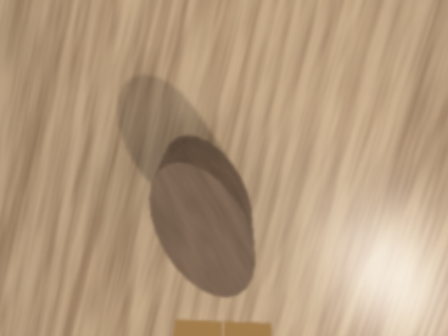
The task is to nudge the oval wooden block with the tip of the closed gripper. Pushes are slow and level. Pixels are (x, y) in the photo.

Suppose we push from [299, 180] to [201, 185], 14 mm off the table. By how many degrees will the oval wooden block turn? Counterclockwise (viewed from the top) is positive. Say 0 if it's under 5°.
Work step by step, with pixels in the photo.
In the photo, it goes mostly left.
The center of mass is at [205, 211]. Projected to the push's height, it's at [206, 204].
The push's line passes above the center of mass.
Pushing left, above the center of mass, turns it counterclockwise.
Answer: 30
